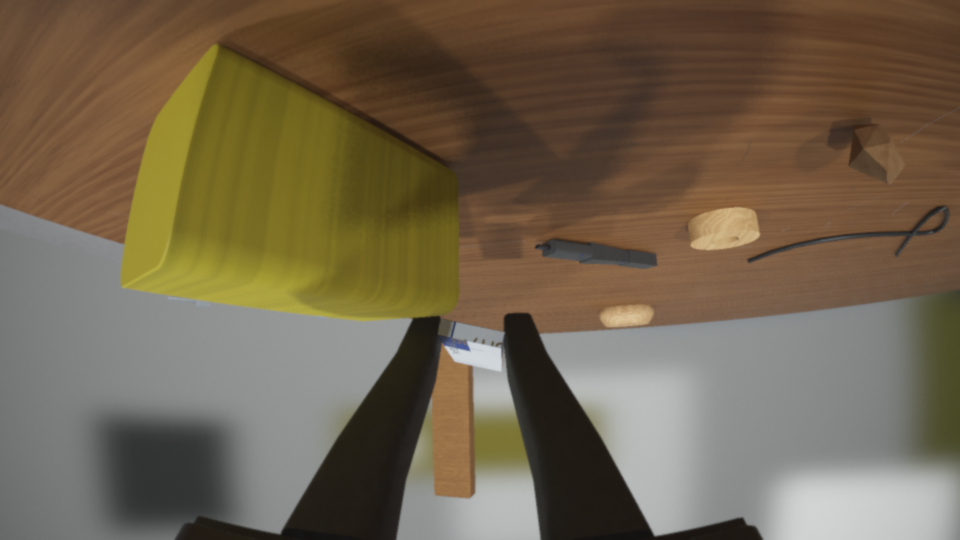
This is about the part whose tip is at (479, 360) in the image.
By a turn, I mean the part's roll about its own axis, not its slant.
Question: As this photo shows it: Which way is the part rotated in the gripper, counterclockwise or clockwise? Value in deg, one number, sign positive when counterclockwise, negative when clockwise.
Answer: -13
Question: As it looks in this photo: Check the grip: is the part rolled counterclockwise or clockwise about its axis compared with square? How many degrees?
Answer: clockwise, 13 deg
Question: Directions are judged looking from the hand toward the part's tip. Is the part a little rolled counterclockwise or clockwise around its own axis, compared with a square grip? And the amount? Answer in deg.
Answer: clockwise, 13 deg
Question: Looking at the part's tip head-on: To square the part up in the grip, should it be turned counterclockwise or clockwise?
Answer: clockwise
